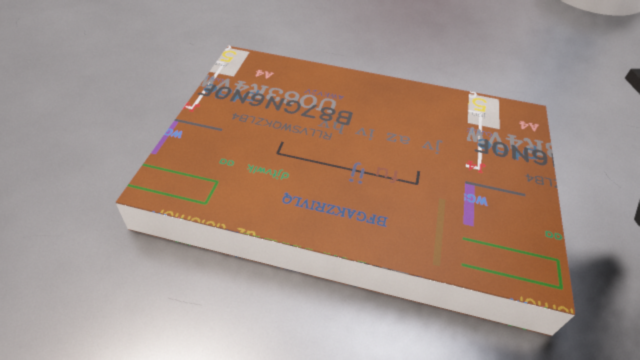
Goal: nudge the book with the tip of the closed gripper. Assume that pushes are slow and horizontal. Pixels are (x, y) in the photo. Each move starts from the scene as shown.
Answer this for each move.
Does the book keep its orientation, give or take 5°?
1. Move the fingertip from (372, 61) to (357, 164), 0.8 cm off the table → Yes.
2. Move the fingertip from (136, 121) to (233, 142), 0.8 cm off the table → Yes.
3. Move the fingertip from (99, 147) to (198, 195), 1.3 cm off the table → No.
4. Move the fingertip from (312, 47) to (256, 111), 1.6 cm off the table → No.
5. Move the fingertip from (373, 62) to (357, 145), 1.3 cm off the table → Yes.
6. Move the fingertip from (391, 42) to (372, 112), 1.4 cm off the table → Yes.
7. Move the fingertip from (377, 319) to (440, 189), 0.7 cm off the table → No.
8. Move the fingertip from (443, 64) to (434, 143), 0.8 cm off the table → No.
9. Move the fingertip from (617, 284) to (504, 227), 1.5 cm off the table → Yes.
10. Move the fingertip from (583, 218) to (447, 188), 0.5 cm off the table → Yes.
